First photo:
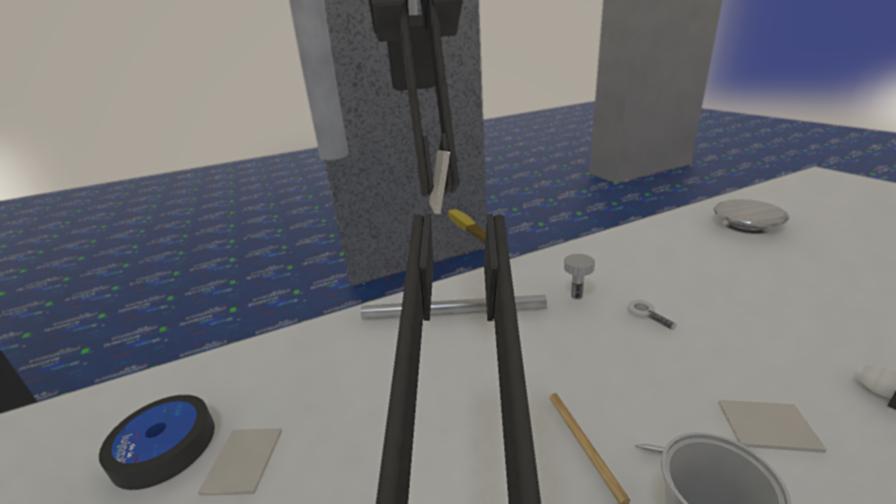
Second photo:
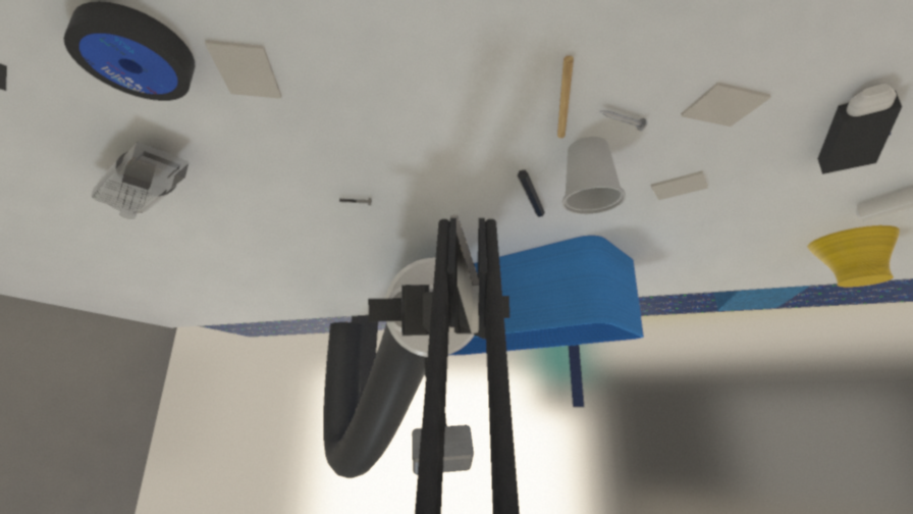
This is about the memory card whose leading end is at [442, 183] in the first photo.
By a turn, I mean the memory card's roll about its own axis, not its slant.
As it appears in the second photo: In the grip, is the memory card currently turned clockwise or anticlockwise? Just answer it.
Anticlockwise
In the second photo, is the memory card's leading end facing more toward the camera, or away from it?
Away
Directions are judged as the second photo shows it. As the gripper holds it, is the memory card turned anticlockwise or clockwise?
Anticlockwise
